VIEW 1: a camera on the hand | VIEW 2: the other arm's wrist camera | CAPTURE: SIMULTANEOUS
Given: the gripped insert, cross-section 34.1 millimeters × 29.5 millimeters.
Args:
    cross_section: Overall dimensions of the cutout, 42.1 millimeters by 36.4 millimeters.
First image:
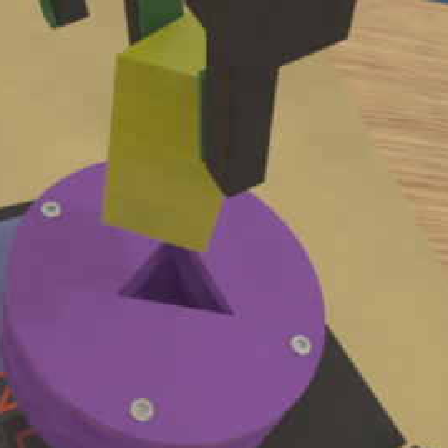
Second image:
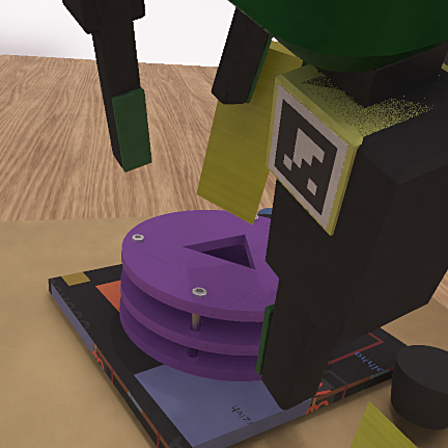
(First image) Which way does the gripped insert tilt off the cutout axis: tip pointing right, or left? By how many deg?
4° right

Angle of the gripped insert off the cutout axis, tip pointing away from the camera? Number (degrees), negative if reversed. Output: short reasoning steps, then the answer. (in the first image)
Tip at (160, 213)
50 mm back along its center line: (182, 111)
If it were straight, that would be at (200, 100)
The difference has a component of 15.0 px closer to the camera
At about 2.39 px/mm, that's 15.0 / 2.39 = 6.3 mm
Its back end leans asin(6.3 / 50) = 7° that way, so its tip points farther from the camera
Answer: 7

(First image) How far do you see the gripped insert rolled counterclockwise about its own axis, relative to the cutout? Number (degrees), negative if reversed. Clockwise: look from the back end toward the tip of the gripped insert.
-11

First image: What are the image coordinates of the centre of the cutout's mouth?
(177, 275)

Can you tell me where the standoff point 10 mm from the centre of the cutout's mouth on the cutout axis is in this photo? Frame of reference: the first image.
(183, 259)

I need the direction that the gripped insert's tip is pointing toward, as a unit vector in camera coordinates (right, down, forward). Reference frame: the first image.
[-0.11, 0.64, 0.76]

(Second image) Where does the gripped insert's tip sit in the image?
(235, 204)

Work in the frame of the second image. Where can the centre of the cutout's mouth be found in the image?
(227, 249)

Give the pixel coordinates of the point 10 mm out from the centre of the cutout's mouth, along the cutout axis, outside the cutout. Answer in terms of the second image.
(229, 232)

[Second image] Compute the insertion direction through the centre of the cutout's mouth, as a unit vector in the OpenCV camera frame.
[-0.06, 0.88, 0.48]

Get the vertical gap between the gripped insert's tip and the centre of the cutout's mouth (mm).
31.0

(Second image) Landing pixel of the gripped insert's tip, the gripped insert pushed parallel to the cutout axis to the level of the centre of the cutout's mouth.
(227, 260)

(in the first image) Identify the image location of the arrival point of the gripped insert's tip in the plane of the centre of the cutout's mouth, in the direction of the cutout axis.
(141, 266)

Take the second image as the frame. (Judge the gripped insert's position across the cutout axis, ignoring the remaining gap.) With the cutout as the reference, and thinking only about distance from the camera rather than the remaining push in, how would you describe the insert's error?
Closer to the camera than the target
